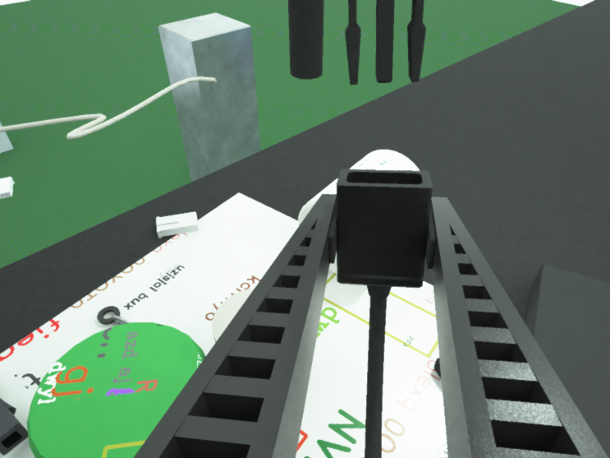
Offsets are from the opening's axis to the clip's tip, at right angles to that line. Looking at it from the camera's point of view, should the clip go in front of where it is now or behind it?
front
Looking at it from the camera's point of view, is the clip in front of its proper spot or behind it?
behind
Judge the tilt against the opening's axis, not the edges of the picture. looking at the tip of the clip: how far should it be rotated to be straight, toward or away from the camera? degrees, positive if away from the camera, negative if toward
-5°
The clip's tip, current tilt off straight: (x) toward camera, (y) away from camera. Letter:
y
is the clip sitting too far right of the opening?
no
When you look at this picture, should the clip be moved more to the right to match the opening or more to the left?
right
